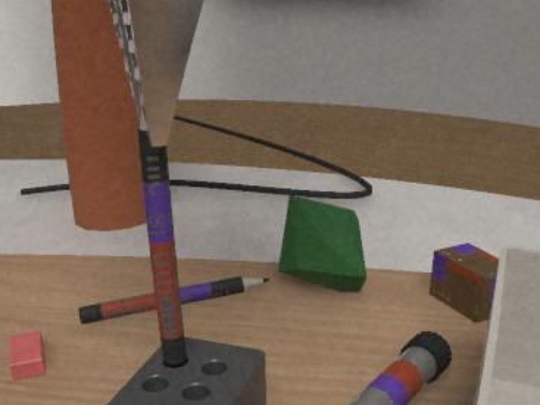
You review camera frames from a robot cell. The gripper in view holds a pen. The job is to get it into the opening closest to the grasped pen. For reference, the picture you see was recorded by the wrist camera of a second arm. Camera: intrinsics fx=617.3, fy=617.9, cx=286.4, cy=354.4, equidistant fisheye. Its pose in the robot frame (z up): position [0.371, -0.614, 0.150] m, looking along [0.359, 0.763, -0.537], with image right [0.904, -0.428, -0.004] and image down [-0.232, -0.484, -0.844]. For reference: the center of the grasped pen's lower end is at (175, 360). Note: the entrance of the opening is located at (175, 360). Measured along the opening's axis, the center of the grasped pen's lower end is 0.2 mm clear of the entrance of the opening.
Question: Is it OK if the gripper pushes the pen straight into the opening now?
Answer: Yes. It's lined up and straight, so push it straight in.

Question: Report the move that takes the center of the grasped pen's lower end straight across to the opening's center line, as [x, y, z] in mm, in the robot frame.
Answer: [0.2, 0.3, 0.0]

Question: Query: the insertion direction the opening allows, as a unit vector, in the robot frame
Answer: [0.00, 0.00, -1.00]
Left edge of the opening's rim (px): (162, 361)
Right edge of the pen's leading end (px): (184, 359)
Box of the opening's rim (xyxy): [162, 353, 188, 367]
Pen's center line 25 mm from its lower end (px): (168, 301)
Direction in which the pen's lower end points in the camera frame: [0.01, 0.85, 0.53]
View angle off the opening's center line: 58°
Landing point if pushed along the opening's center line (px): (175, 360)
